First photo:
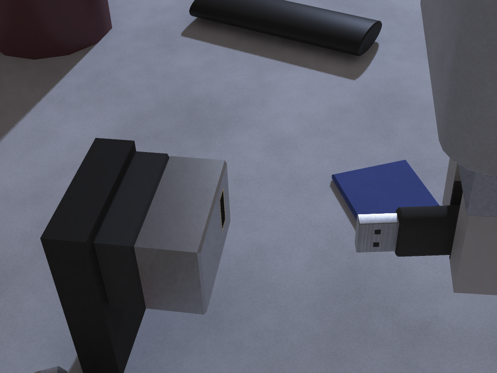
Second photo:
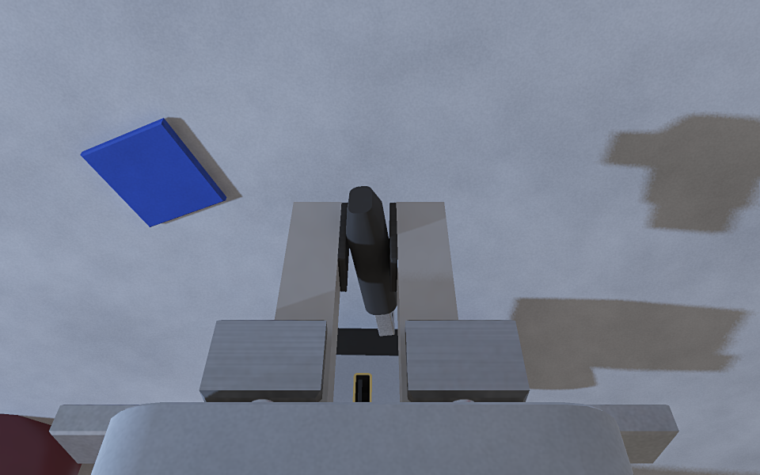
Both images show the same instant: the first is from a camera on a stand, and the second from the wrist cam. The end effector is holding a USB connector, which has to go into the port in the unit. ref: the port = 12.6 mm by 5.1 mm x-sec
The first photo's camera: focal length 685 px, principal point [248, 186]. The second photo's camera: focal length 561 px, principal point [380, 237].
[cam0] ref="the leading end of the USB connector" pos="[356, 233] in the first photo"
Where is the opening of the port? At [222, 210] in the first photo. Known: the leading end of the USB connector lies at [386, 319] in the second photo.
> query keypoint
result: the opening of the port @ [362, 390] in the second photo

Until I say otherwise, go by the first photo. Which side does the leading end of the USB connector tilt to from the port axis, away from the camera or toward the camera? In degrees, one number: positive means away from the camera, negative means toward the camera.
-7
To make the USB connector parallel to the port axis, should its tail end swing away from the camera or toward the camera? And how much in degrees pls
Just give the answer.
7° toward
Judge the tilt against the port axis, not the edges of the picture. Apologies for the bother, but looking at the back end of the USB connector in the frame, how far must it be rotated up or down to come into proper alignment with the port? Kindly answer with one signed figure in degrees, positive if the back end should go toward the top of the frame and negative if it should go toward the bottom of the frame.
-7°
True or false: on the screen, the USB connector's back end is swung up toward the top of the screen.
True
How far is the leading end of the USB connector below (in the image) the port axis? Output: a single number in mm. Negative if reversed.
3.7
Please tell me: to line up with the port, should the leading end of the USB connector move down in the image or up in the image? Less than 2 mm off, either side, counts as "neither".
Up
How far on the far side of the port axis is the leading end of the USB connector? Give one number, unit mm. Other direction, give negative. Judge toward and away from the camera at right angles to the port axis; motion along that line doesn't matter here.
-6.2
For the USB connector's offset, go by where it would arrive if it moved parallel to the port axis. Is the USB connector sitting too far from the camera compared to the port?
No
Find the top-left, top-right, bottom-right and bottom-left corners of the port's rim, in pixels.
[222, 189], [225, 219], [222, 229], [219, 200]
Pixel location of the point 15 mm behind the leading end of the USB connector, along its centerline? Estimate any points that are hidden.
[406, 231]
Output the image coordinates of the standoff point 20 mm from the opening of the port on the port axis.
[284, 215]
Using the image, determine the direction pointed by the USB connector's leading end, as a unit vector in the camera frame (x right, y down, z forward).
[-1.00, 0.04, 0.01]
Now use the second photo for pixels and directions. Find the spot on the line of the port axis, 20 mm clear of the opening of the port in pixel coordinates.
[362, 357]
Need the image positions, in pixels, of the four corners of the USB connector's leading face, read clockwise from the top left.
[379, 304], [394, 303], [394, 335], [379, 336]
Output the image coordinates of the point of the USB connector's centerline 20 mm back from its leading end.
[377, 275]
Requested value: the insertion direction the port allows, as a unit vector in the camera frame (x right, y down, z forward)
[-0.03, 0.72, 0.69]
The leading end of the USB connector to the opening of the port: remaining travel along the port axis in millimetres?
42.5 mm
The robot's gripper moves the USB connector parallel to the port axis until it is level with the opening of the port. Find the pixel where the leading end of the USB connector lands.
[382, 394]
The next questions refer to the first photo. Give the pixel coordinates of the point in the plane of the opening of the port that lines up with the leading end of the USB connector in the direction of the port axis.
[218, 221]
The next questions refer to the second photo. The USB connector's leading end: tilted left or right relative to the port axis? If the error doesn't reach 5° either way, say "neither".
Right
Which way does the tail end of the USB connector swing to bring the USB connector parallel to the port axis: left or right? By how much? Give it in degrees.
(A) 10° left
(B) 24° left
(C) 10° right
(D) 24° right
C
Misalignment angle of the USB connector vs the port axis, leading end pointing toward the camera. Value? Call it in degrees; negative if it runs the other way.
-1
